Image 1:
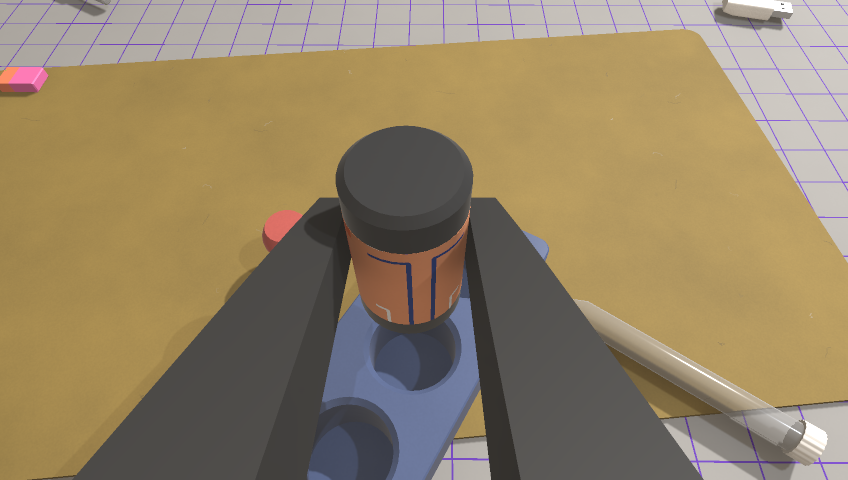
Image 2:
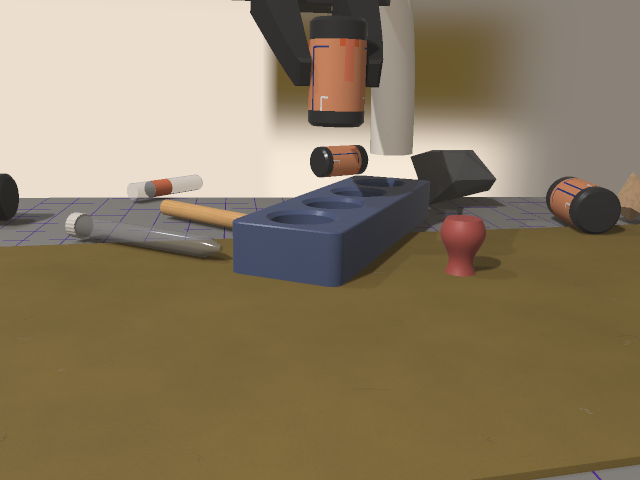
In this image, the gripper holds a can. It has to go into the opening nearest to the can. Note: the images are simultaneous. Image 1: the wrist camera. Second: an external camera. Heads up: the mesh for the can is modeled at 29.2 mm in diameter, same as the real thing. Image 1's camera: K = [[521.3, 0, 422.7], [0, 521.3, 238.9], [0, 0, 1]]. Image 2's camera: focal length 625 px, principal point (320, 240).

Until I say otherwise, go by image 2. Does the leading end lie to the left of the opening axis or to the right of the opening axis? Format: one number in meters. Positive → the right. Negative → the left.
-0.0002

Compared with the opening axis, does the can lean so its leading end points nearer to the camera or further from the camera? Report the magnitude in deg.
0.0°
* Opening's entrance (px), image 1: (412, 346)
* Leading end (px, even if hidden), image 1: (410, 290)
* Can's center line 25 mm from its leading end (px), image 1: (407, 242)
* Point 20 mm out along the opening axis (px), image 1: (411, 321)
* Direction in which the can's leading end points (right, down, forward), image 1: [0.00, 0.56, 0.83]
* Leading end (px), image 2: (335, 125)
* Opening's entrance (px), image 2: (334, 202)
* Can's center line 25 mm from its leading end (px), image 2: (337, 76)
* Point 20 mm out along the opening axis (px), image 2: (335, 165)
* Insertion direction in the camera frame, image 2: [-0.02, 0.97, 0.24]
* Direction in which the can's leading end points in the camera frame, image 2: [-0.02, 0.97, 0.24]
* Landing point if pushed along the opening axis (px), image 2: (333, 202)
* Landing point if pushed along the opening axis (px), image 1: (413, 345)
